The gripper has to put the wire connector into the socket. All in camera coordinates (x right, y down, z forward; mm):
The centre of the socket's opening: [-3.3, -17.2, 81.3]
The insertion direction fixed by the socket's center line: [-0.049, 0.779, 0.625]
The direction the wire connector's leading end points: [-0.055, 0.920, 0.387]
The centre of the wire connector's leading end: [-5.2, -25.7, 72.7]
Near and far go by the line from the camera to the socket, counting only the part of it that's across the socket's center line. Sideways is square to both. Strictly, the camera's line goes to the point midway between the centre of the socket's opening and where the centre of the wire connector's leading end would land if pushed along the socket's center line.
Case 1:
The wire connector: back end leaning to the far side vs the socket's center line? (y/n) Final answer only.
yes
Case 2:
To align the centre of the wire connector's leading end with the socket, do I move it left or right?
right
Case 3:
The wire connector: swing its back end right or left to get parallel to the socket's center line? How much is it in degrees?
left, 1°
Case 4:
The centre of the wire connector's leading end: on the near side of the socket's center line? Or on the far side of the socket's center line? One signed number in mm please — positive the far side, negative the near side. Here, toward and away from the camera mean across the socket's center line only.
-1
